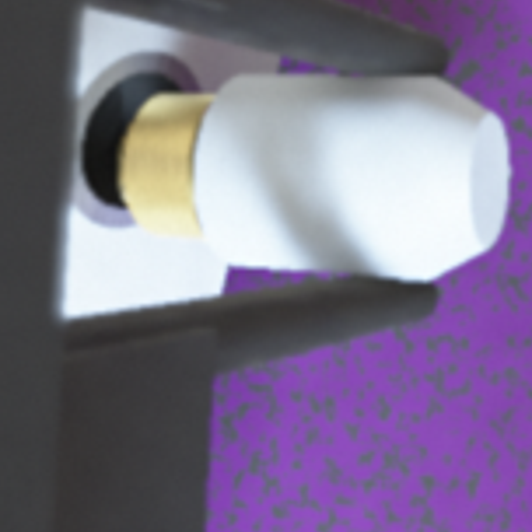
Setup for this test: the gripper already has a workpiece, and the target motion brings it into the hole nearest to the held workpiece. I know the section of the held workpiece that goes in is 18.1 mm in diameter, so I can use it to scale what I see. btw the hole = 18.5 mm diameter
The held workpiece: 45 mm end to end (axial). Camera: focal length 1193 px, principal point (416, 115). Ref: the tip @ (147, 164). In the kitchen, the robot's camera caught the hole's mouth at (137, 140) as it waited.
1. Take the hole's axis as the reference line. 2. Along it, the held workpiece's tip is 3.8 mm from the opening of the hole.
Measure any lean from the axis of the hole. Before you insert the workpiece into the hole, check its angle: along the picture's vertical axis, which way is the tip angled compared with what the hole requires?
Down

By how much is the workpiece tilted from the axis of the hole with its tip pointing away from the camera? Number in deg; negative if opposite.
-10

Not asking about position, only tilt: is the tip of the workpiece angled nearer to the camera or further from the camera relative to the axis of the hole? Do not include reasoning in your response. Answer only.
Nearer
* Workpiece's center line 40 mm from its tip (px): (444, 178)
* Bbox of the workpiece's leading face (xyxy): [118, 115, 174, 214]
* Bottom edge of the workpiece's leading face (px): (139, 213)
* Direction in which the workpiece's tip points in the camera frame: [-0.93, -0.03, 0.35]
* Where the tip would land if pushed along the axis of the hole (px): (127, 156)
